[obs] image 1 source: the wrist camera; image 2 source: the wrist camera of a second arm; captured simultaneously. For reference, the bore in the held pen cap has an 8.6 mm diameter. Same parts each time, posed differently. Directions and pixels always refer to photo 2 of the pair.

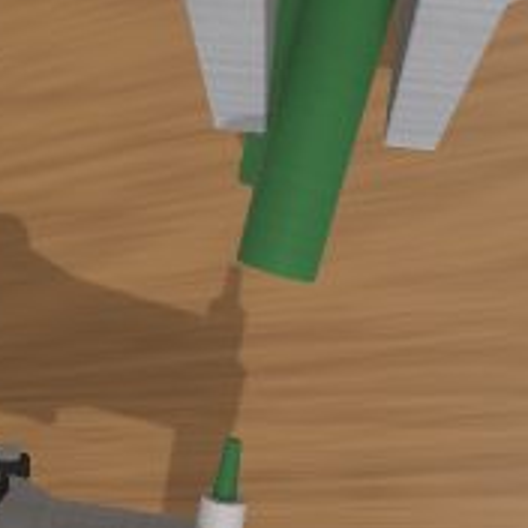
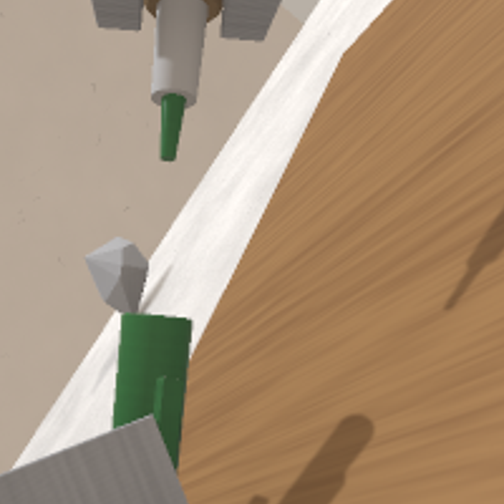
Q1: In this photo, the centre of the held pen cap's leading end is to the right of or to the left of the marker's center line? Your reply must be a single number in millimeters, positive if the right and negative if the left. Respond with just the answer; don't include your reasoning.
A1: 1
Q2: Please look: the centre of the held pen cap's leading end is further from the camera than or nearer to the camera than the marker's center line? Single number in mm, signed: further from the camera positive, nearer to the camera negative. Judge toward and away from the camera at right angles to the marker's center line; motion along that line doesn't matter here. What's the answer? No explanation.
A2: 2
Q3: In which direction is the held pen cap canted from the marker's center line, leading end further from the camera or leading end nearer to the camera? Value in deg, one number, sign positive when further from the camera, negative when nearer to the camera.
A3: -5
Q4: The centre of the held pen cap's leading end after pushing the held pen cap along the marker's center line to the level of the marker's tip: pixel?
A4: (172,163)

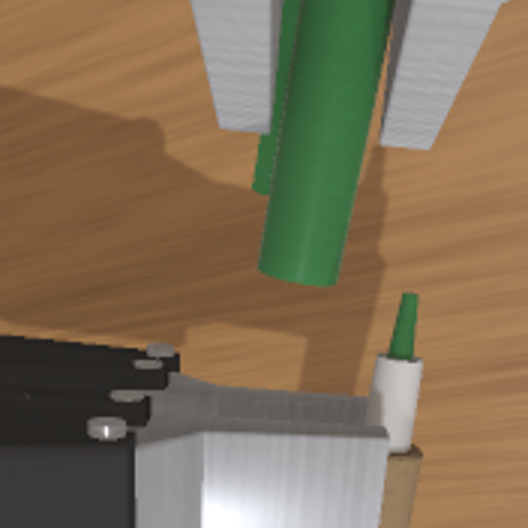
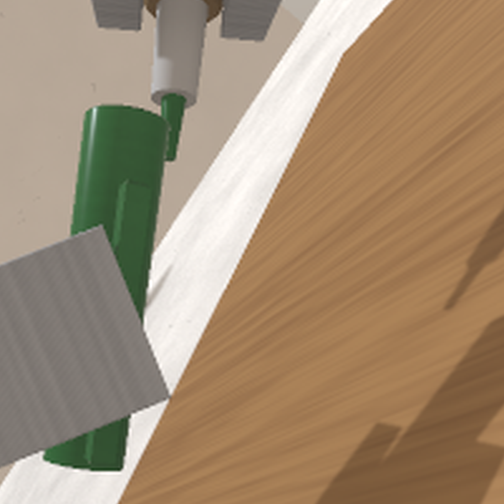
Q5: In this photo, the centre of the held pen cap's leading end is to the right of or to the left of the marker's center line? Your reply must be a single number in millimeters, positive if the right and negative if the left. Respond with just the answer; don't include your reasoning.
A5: -6
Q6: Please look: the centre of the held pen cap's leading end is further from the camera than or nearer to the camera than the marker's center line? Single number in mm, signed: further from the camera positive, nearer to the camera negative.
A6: -16
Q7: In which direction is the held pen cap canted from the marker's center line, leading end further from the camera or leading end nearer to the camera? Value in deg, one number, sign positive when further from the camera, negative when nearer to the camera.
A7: -5
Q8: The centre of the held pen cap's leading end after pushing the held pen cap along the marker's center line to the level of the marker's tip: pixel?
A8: (128,109)

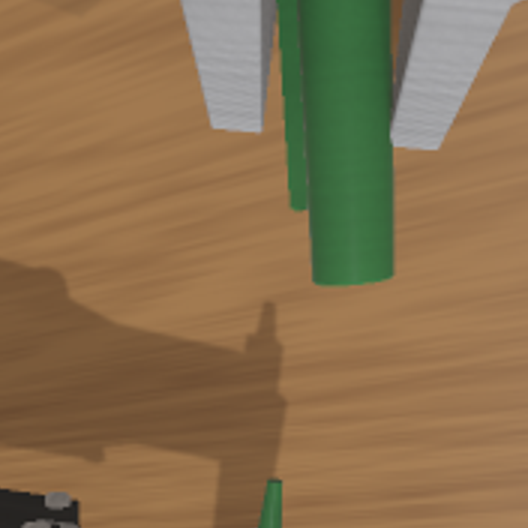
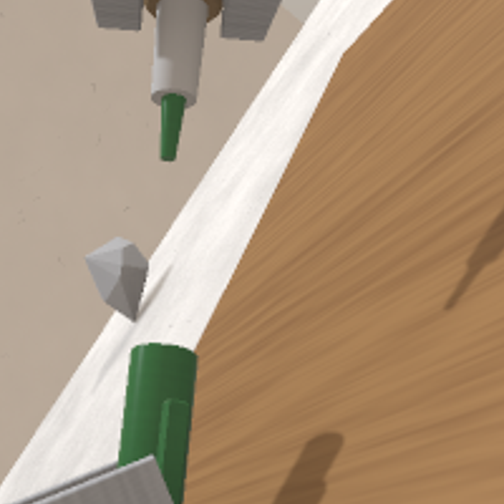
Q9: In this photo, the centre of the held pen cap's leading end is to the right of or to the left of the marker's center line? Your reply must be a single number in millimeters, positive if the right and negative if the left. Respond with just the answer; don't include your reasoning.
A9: 2
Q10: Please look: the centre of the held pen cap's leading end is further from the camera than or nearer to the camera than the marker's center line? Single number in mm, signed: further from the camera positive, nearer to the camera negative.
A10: 7
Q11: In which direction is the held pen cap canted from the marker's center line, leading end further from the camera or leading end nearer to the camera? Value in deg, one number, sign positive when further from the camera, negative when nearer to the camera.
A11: 11
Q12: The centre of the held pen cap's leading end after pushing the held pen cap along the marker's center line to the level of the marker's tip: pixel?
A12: (182,177)

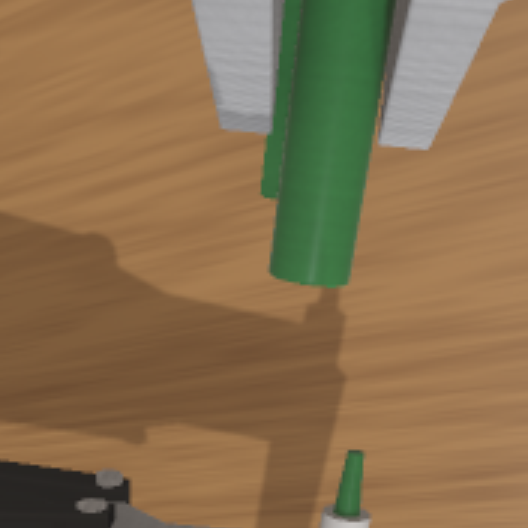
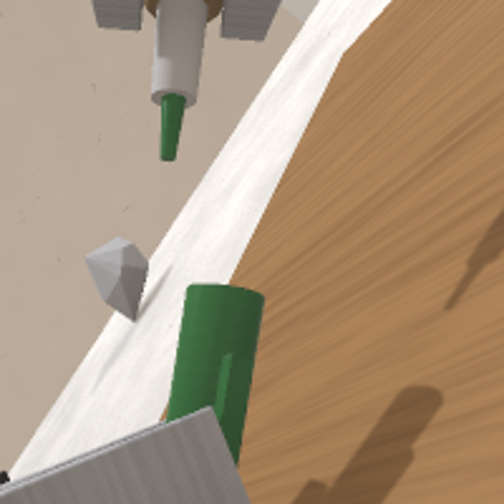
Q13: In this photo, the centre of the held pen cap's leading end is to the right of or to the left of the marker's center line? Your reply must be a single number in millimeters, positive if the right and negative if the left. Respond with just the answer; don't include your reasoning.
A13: 10
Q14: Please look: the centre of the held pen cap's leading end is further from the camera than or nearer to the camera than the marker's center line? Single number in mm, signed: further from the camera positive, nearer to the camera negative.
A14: -8
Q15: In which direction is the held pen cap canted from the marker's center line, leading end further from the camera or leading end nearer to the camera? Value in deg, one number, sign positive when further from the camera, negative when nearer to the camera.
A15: -2
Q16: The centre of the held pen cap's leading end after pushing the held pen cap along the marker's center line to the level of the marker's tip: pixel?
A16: (241,142)
